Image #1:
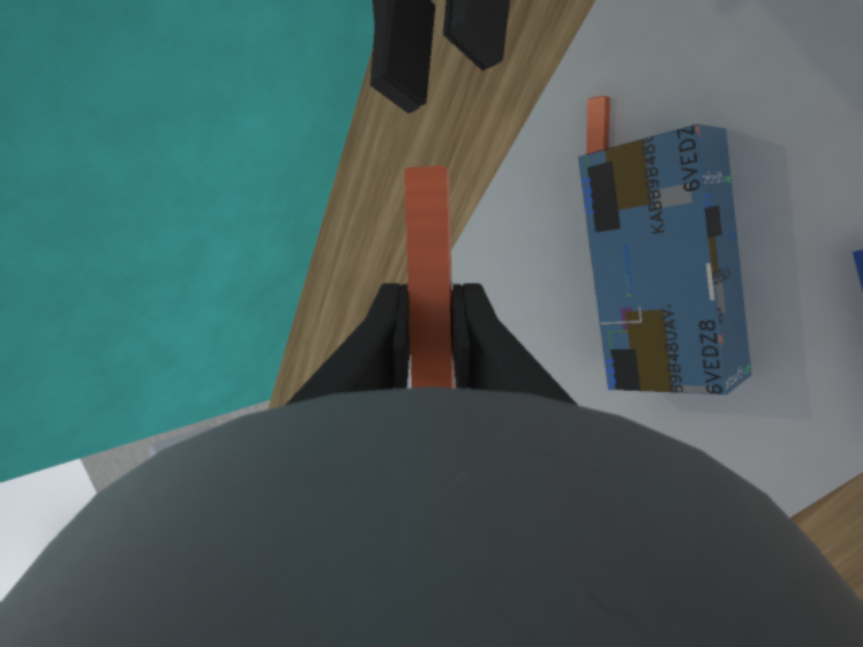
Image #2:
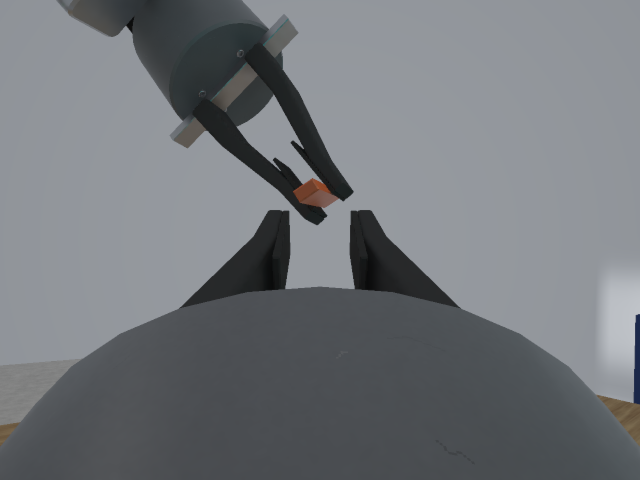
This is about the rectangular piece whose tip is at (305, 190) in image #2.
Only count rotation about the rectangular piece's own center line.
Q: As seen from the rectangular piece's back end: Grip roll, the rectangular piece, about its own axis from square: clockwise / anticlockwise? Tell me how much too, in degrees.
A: Anticlockwise, 9°
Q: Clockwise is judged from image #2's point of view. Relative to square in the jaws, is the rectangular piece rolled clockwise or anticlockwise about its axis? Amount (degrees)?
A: Clockwise, 9°
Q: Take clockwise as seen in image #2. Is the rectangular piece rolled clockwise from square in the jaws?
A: Yes
